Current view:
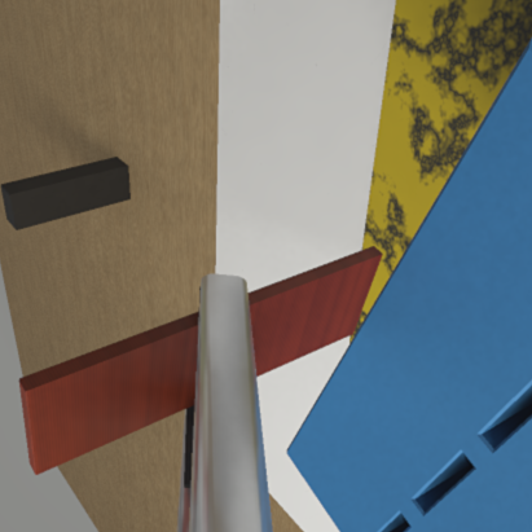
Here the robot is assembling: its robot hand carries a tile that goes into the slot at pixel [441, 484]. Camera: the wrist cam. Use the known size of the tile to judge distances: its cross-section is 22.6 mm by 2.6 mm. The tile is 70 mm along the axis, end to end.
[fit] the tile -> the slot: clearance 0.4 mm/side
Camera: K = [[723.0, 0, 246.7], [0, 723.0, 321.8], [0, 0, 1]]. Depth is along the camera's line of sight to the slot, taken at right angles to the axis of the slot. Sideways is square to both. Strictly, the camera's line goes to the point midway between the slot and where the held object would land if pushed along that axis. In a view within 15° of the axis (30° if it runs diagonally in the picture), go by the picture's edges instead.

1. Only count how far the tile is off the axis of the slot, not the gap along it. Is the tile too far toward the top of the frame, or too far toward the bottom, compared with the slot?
Too far toward the top

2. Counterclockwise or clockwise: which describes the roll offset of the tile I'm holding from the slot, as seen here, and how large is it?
Counterclockwise, 8°.

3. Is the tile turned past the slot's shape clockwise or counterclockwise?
counterclockwise

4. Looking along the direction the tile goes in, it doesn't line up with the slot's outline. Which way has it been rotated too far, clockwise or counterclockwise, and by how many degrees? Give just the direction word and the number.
counterclockwise 8
